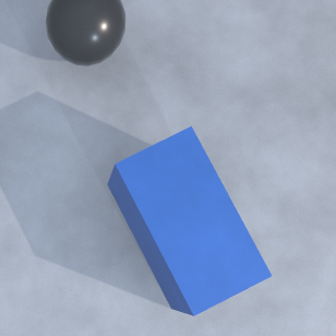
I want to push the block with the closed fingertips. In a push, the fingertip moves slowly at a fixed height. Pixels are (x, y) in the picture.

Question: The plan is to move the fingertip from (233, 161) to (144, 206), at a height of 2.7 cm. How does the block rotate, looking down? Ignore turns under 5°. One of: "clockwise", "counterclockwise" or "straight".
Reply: counterclockwise
